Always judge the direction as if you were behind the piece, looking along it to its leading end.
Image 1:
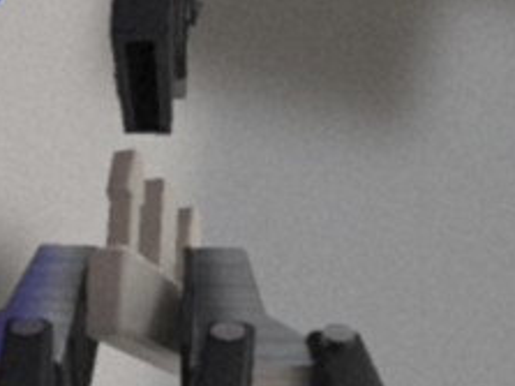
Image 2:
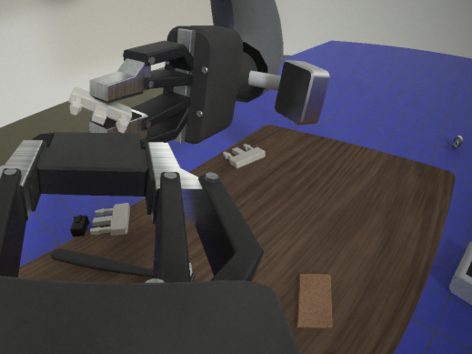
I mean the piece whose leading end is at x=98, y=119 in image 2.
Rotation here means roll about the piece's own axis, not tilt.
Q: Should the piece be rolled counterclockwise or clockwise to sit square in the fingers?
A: Clockwise

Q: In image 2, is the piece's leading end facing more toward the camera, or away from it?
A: Toward
